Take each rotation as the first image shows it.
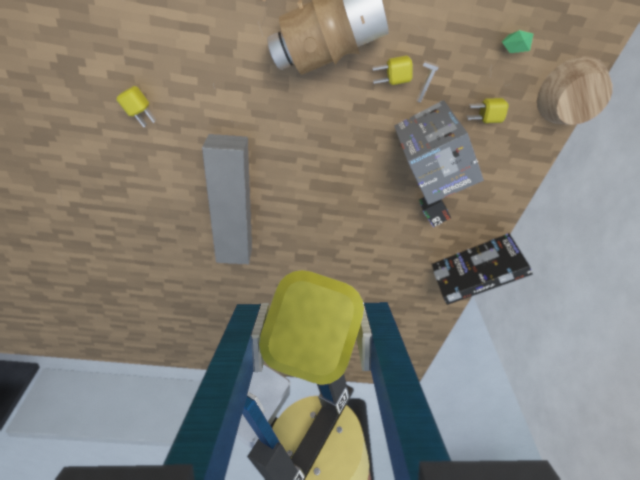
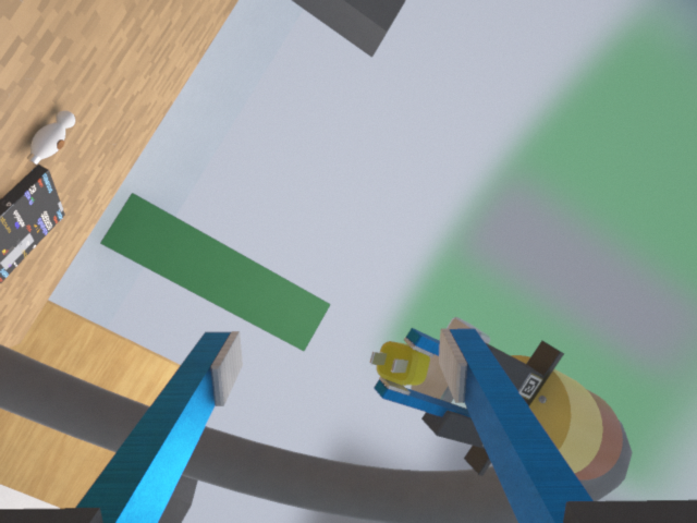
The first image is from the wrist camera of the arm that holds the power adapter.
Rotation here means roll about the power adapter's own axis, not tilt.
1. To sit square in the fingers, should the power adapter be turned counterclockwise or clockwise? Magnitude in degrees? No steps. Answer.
Counterclockwise, 19°
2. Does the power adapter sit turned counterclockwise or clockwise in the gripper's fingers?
Clockwise
